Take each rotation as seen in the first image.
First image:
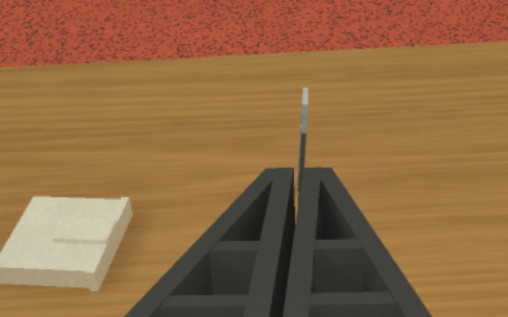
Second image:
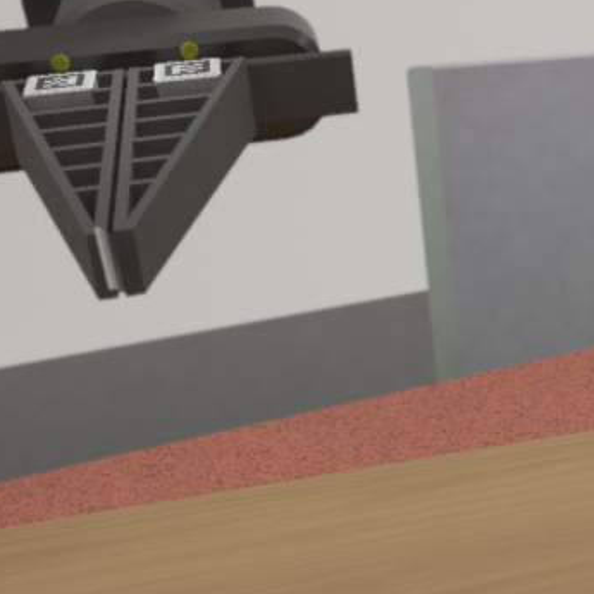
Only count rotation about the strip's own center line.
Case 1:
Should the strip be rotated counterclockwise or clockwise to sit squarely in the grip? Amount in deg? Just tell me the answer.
counterclockwise, 5°

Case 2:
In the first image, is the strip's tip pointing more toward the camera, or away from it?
away
